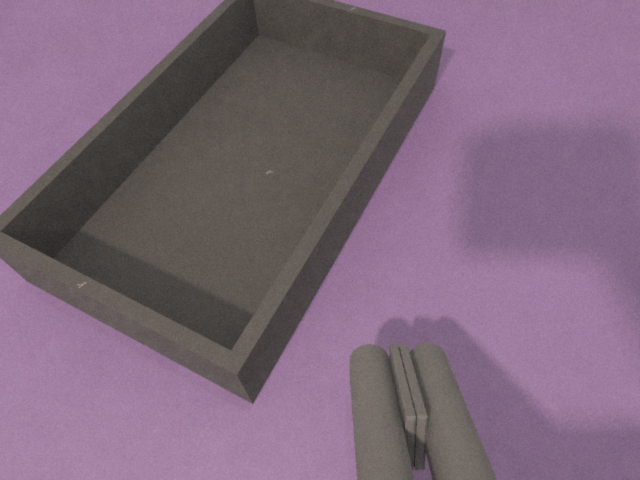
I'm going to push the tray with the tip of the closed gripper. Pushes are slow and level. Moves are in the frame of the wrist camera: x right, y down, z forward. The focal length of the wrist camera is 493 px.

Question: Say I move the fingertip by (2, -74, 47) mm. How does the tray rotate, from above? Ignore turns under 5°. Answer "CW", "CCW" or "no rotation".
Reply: CCW

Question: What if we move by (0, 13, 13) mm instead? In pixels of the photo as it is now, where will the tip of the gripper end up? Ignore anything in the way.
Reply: (387, 406)
